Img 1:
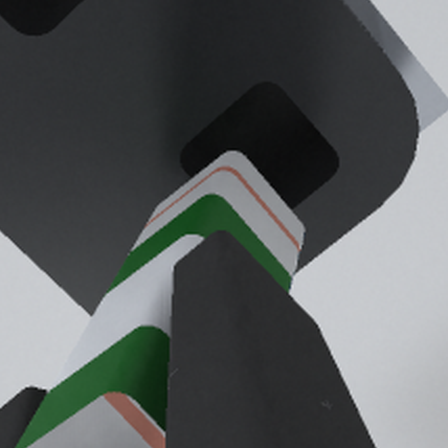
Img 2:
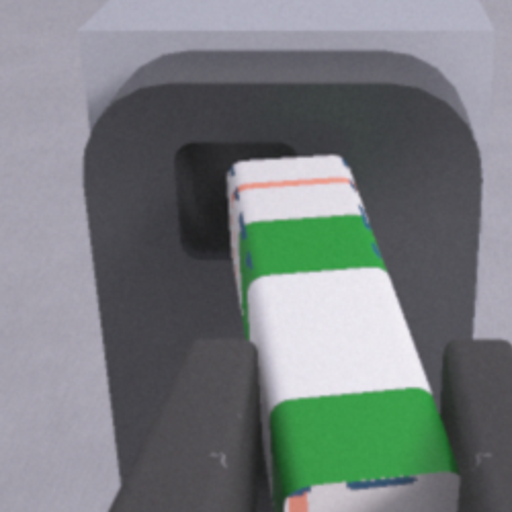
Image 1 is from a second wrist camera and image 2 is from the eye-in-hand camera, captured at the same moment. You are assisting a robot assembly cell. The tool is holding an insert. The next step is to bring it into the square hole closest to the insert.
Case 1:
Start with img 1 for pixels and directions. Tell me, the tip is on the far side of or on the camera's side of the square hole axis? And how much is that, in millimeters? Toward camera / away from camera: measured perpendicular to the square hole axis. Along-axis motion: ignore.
4 mm to the far side
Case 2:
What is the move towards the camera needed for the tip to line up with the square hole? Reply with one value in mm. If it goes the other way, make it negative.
4
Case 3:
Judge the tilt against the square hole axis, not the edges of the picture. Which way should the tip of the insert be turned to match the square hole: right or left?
Left
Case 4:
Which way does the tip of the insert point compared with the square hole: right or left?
Right
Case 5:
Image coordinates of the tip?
[228, 223]
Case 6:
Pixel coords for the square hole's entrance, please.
[259, 161]
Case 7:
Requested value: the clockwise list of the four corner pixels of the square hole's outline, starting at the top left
[171, 157], [268, 72], [347, 164], [251, 242]
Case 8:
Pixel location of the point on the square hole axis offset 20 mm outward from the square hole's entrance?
[275, 224]
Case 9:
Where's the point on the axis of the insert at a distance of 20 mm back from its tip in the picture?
[197, 297]
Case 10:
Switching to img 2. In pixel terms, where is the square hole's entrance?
[239, 202]
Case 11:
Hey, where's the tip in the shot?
[289, 213]
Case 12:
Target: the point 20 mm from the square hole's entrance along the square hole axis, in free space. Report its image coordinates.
[222, 267]
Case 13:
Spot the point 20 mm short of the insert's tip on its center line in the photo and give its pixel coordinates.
[313, 306]
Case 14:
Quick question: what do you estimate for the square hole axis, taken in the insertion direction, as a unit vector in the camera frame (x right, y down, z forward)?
[0.00, -0.49, 0.87]
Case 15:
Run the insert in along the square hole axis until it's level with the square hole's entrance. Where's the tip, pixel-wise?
[292, 193]
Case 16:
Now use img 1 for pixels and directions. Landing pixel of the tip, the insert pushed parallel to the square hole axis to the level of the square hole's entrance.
[225, 202]
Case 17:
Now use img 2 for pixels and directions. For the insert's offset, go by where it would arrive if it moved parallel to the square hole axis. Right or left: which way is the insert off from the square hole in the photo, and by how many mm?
Right, 6 mm
